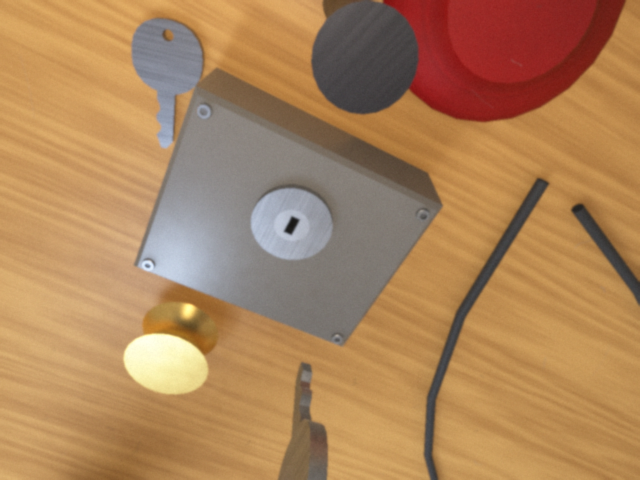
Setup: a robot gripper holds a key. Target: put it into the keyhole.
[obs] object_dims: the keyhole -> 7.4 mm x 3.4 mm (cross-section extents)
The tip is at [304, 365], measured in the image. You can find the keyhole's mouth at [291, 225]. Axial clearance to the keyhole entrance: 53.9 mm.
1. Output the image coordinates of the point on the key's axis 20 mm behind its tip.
[301, 427]
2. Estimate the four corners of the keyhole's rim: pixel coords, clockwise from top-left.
[291, 215], [300, 219], [291, 235], [283, 231]
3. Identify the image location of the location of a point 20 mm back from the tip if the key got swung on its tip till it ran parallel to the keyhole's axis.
[300, 429]
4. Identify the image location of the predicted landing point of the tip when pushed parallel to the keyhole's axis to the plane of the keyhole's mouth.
[312, 257]
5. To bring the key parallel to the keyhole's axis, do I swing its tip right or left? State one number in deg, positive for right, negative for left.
0
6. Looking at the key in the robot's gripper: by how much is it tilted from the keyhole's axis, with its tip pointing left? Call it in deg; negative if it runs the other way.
0
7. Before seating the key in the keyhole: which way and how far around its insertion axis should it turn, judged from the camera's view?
clockwise 6°
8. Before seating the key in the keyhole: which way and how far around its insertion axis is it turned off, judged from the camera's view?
counterclockwise 6°
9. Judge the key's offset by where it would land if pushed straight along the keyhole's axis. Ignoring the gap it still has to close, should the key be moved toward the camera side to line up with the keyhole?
Yes
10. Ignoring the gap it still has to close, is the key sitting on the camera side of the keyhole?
No
